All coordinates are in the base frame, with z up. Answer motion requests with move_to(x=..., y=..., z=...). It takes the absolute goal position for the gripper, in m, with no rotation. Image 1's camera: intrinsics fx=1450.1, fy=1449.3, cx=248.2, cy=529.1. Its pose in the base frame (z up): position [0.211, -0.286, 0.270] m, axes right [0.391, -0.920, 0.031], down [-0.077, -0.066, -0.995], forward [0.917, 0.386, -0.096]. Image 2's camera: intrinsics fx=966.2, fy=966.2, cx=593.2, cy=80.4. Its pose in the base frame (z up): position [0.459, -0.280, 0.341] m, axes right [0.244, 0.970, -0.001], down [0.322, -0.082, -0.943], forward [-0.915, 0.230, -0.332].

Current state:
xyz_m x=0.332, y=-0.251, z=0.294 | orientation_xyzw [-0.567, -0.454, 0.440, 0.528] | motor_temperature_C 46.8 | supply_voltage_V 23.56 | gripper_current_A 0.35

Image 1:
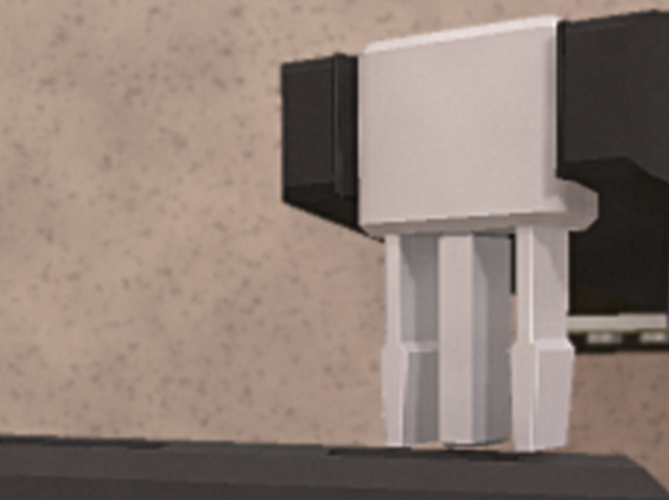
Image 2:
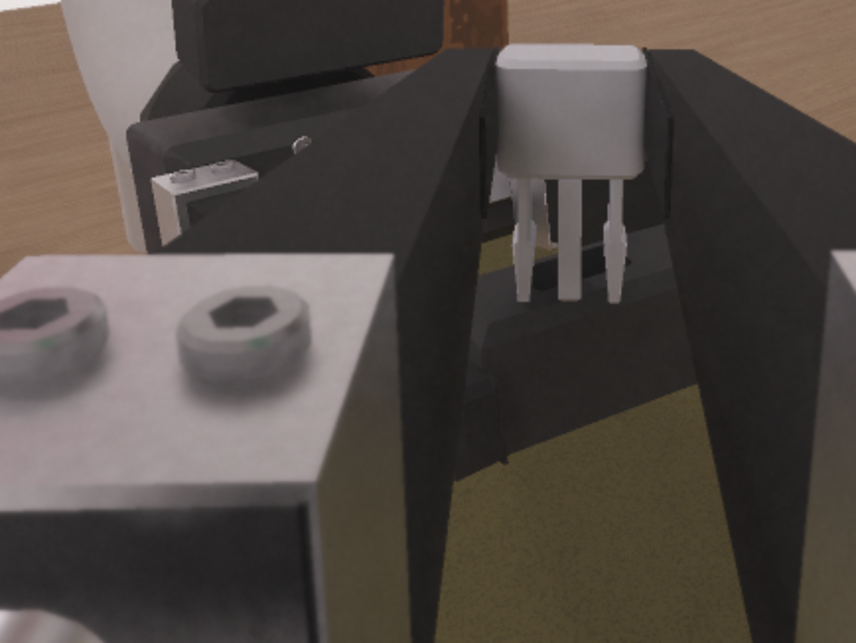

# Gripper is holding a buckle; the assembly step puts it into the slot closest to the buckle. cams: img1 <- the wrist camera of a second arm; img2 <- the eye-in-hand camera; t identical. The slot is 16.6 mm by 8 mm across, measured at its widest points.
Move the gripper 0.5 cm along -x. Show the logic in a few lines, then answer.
Now at x=0.332, y=-0.251, z=0.294
Move by x=-0.005, y=0.000, z=0.000
x: 0.332 - 0.005 = 0.327
y: -0.251 + 0.000 = -0.251
z: 0.294 + 0.000 = 0.294
Answer: move_to(x=0.327, y=-0.251, z=0.294)
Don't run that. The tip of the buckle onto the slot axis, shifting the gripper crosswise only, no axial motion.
move_to(x=0.325, y=-0.248, z=0.294)
